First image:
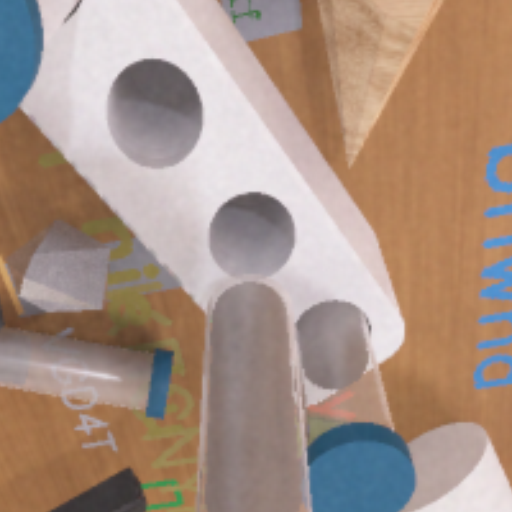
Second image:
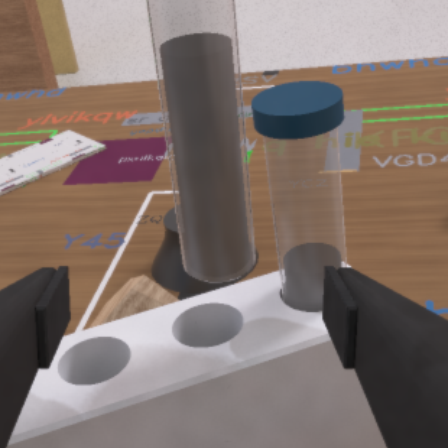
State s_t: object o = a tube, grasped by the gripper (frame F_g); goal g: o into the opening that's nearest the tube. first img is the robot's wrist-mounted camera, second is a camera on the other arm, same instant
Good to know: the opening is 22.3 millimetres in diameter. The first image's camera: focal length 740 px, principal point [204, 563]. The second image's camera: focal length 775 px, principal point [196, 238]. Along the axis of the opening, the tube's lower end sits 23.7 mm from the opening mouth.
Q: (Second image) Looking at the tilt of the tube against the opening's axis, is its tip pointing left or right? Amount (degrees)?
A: left, 3 degrees
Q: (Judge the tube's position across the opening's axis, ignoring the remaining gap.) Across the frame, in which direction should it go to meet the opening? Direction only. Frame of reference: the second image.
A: left
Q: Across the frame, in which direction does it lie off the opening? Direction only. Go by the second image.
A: right
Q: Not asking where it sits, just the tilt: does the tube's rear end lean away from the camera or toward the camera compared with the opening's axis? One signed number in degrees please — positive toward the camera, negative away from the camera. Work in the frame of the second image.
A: +2
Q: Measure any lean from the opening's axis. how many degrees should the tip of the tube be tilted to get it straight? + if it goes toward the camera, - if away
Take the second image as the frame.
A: +2°
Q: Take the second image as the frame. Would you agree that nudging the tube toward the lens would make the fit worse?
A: Yes
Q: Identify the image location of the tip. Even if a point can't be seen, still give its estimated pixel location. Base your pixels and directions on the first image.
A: [249, 312]
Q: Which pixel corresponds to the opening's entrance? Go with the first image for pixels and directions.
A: [251, 238]
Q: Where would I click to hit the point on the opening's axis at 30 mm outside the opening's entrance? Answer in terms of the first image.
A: [254, 293]
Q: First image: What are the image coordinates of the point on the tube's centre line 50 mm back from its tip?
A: [252, 449]
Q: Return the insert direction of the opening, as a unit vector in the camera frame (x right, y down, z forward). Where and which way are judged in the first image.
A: [0.03, -0.72, 0.69]
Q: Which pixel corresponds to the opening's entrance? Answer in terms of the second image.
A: [207, 324]
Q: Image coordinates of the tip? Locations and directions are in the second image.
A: [219, 263]
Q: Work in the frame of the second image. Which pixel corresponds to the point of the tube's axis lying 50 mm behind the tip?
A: [201, 99]
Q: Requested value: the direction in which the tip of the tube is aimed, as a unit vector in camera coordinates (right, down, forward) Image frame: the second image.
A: [0.11, 0.84, 0.53]
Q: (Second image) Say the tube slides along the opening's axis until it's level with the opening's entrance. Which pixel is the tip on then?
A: [230, 328]
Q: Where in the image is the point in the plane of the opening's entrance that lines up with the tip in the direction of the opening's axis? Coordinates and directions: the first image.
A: [248, 268]
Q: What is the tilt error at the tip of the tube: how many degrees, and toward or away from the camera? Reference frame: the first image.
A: 3° toward the camera
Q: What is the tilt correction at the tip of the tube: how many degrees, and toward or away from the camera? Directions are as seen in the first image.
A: 3° away from the camera
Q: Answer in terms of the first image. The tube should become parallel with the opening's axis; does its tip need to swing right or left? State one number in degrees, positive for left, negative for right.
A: 0
